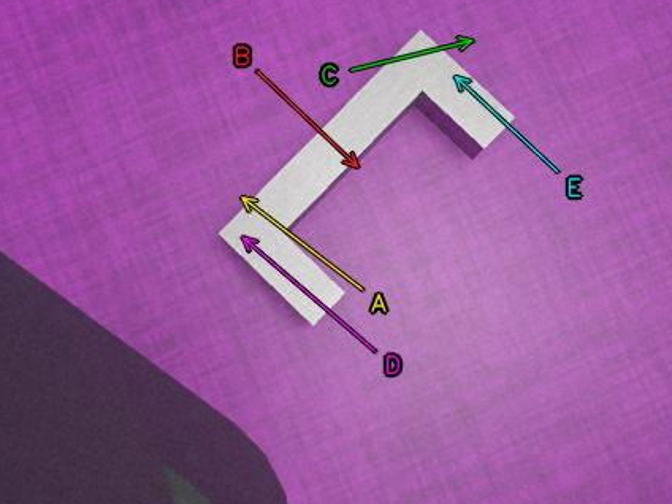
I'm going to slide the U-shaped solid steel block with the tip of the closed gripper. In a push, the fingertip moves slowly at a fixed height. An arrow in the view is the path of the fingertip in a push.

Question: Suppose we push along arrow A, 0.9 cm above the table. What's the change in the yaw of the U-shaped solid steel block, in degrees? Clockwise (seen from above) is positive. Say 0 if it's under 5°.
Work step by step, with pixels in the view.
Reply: The push goes from (362, 289) to (242, 197).
In the view, it goes mostly left.
The center of mass is at (352, 167).
The push's line passes below the center of mass.
Pushing left, below the center of mass, turns it clockwise.
Answer: 24
